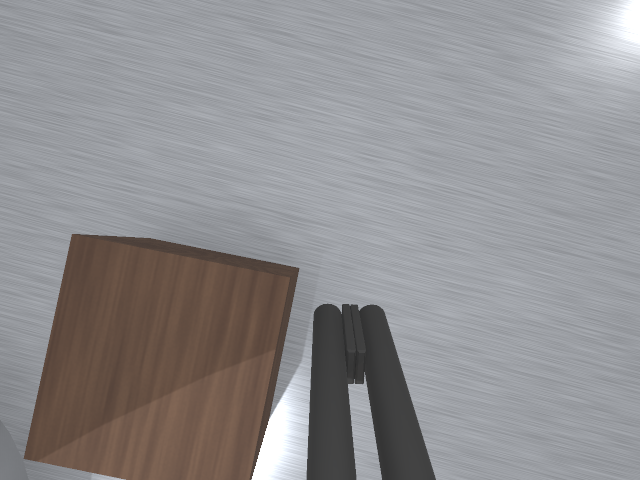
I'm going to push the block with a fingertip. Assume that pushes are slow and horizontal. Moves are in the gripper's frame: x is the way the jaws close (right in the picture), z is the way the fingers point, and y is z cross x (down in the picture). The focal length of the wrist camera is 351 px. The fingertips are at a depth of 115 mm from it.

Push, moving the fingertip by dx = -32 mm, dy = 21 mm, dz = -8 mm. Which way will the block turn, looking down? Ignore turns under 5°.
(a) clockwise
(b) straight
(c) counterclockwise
a

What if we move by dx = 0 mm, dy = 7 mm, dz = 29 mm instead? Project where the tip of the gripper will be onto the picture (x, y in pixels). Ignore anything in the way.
[343, 293]

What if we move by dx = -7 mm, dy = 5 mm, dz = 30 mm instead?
[325, 287]

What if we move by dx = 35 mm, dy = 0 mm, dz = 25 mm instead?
[432, 284]

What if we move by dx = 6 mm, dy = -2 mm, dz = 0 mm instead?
[368, 314]

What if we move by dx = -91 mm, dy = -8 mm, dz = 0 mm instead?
[64, 290]

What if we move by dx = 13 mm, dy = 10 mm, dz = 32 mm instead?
[374, 296]
